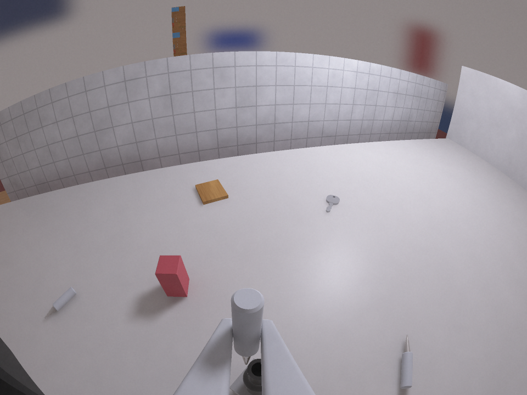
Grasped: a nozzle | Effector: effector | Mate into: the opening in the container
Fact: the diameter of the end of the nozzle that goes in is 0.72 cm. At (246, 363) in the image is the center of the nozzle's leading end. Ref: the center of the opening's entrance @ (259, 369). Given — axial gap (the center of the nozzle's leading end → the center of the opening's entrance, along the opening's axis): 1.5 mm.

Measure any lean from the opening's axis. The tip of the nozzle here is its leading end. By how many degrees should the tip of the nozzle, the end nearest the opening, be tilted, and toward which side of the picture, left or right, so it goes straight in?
3° to the right

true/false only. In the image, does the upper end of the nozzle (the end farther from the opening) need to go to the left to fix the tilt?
true

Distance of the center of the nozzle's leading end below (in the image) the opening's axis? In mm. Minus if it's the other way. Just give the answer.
-3.0

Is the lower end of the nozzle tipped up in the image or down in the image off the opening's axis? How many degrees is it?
down, 10°

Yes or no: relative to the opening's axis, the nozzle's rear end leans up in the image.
yes

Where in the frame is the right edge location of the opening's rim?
(267, 369)

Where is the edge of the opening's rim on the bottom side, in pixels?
(259, 376)

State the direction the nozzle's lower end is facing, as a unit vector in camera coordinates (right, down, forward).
[-0.05, 0.91, 0.42]

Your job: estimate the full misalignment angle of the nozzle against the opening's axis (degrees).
10°
